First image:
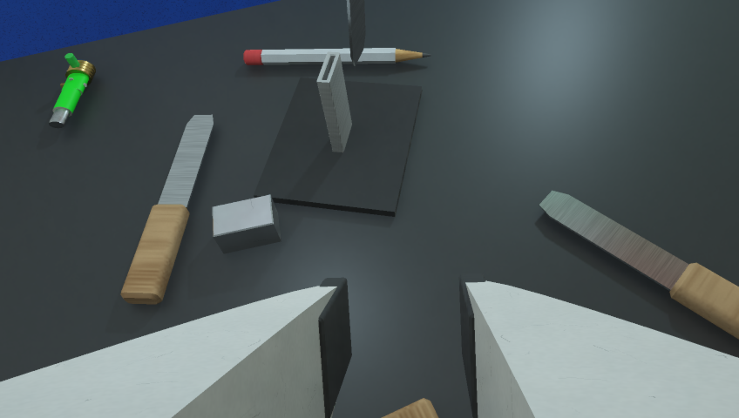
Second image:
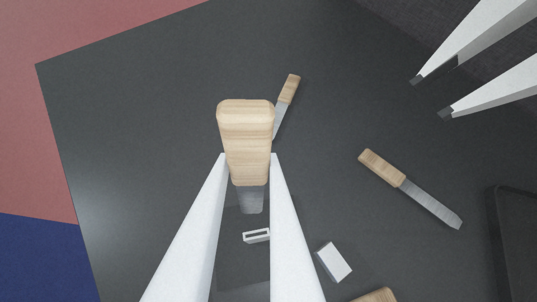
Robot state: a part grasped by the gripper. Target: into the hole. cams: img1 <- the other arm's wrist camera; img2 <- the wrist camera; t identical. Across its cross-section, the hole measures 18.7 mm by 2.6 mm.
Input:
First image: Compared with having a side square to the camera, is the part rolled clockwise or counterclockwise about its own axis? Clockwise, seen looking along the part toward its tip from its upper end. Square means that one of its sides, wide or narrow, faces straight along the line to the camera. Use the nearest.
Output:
clockwise
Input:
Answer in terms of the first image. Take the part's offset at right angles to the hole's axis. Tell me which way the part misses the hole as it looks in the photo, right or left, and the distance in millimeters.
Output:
Right, 15.8 millimeters
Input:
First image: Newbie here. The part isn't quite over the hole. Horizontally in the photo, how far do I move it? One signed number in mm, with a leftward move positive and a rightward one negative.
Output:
+15.8 mm
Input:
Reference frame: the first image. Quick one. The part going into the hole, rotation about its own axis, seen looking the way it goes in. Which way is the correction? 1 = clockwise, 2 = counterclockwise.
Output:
2
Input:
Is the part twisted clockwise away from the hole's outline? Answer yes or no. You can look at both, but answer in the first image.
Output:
Yes
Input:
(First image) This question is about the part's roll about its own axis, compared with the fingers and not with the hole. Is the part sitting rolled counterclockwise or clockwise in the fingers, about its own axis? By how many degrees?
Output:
counterclockwise, 3 degrees
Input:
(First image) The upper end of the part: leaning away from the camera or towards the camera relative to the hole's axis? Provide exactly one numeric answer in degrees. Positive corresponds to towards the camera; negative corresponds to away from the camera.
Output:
5
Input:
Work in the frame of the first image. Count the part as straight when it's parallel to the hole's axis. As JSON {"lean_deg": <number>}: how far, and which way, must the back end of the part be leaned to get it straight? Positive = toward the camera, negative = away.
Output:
{"lean_deg": -5}
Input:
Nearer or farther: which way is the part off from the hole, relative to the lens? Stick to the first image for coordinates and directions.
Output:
Nearer
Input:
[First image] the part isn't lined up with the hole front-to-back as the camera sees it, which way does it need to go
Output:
back, away from the camera
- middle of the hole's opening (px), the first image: [328, 66]
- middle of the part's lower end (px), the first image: [358, 57]
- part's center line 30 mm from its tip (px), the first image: [356, 8]
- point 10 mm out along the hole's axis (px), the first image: [325, 51]
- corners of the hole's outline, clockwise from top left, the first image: [330, 54], [335, 54], [326, 79], [321, 79]
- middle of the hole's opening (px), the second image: [256, 234]
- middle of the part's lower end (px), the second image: [251, 213]
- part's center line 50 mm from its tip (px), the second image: [250, 192]
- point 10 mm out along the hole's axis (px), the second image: [255, 233]
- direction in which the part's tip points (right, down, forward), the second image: [-0.05, 0.53, 0.84]
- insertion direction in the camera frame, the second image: [0.00, 0.45, 0.89]
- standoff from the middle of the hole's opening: 6.5 mm
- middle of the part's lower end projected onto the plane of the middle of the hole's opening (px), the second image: [252, 214]
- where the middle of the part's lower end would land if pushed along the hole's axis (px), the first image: [360, 67]
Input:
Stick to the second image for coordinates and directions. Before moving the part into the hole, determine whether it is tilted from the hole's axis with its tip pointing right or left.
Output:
left
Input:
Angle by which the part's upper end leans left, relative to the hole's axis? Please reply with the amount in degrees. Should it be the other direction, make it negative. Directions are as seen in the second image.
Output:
-3
